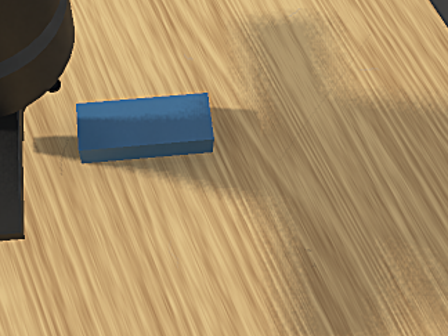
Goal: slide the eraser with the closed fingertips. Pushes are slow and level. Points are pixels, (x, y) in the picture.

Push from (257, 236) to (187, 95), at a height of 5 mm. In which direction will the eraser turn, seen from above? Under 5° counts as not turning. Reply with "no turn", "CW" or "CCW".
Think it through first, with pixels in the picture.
In the picture, it goes mostly up.
The center of mass is at (144, 128).
The push's line passes right of the center of mass.
Pushing up, right of the center of mass, turns it counterclockwise.
Answer: CCW
